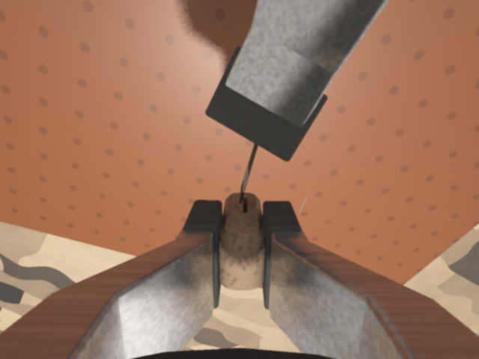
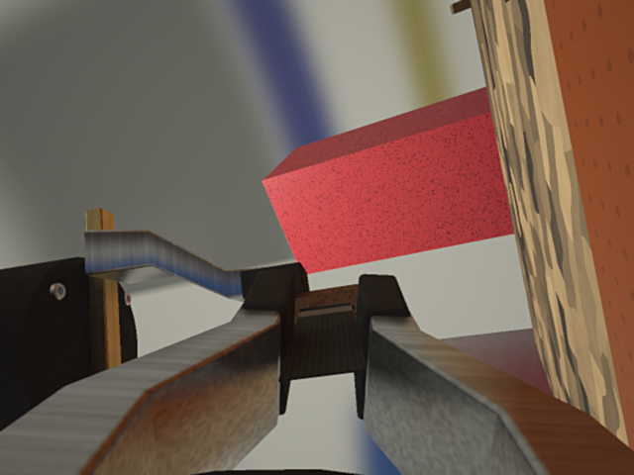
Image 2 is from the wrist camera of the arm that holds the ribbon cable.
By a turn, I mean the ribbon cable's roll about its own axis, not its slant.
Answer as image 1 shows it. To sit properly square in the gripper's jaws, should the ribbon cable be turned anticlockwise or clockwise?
clockwise

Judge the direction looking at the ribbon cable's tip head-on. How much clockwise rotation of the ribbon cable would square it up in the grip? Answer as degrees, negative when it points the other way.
-10
